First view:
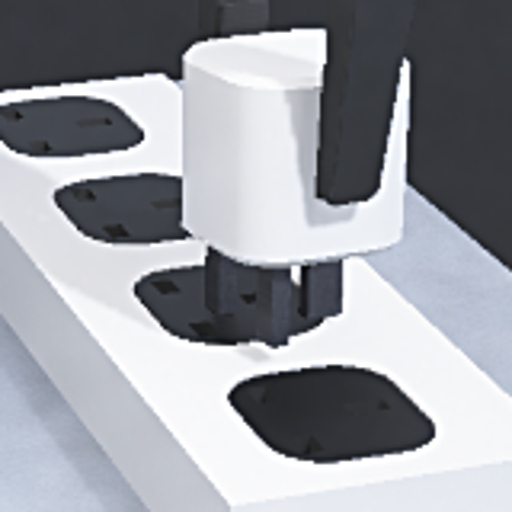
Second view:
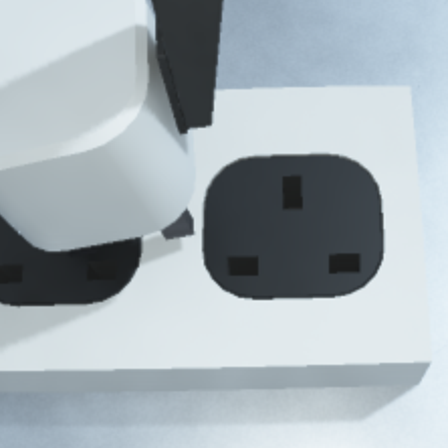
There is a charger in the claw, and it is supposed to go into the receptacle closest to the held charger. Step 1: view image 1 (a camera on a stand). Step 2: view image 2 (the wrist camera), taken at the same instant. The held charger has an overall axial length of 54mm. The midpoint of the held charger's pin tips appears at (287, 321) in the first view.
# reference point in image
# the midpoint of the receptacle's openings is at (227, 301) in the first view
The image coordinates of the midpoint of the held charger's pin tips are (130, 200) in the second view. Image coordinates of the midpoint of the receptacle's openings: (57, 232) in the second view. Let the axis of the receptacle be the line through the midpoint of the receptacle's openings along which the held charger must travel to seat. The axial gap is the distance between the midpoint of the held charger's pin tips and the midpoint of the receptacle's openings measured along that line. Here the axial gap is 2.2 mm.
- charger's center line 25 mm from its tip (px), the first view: (291, 199)
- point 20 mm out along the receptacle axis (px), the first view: (231, 210)
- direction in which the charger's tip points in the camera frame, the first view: [0.01, 0.90, 0.44]
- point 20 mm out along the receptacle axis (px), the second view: (30, 194)
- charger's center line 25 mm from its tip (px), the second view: (92, 144)
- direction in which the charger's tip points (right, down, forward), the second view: [0.10, 0.31, 0.94]
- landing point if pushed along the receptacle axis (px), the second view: (132, 204)
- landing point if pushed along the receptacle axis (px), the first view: (287, 331)
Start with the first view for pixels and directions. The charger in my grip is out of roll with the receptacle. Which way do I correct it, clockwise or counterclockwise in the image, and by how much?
Clockwise, by 6°.
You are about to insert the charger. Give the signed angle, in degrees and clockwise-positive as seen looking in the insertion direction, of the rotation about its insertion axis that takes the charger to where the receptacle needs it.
+6°
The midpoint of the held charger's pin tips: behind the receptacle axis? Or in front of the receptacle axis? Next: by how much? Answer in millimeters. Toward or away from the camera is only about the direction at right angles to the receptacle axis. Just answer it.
13 mm in front
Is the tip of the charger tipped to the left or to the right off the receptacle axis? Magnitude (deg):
1° right
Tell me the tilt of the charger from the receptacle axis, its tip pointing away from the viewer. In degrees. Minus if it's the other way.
-6
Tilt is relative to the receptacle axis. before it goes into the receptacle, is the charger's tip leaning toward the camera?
yes
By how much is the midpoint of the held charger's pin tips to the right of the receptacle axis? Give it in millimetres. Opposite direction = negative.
12
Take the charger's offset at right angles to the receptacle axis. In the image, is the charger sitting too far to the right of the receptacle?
Yes
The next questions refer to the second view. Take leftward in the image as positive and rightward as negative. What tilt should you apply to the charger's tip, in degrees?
6°
